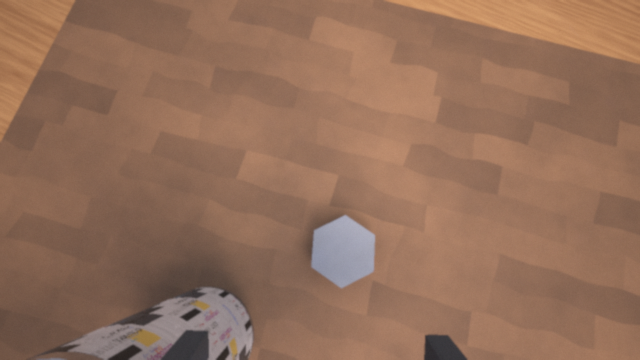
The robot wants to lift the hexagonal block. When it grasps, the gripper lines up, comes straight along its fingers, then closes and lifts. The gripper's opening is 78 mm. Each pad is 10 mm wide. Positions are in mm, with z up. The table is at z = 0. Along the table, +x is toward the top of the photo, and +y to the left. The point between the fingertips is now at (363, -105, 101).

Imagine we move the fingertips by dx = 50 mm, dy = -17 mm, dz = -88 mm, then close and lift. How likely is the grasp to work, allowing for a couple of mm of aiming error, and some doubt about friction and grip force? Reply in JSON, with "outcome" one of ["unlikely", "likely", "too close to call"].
{"outcome": "unlikely"}

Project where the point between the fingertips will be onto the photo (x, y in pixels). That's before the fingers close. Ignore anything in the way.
(341, 220)

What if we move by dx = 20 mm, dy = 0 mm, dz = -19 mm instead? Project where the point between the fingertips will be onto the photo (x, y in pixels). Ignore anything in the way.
(317, 279)

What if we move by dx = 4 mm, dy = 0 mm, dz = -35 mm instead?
(317, 310)

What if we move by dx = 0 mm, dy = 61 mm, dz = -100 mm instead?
(230, 292)

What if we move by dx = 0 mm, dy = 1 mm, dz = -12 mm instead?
(313, 335)

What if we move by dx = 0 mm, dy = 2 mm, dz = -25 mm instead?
(312, 325)

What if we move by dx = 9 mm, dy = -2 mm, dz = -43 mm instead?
(320, 295)
